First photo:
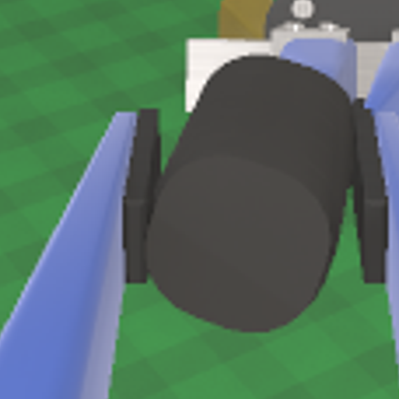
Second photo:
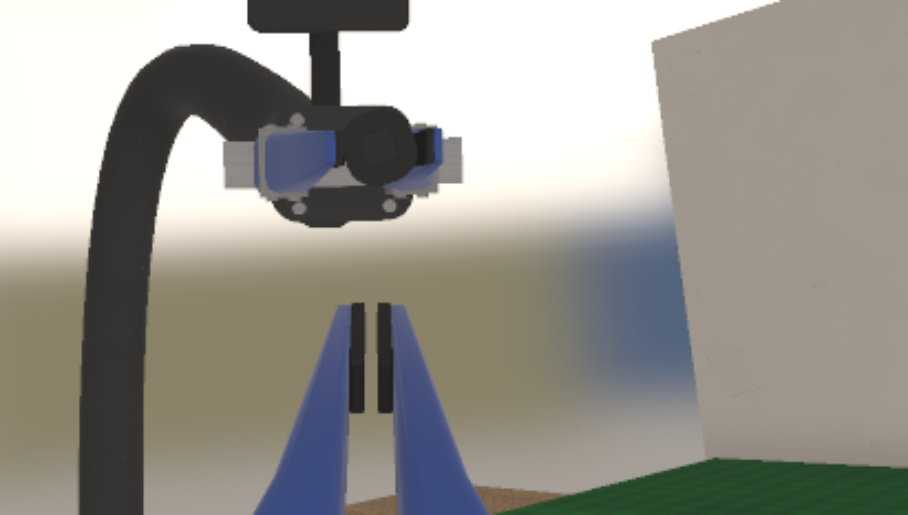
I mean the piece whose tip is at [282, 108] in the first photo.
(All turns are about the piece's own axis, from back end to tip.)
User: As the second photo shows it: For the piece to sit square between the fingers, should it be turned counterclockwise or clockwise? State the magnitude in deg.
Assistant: 17.6° clockwise
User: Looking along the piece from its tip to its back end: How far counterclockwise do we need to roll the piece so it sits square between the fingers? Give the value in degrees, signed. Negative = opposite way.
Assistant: -17.6
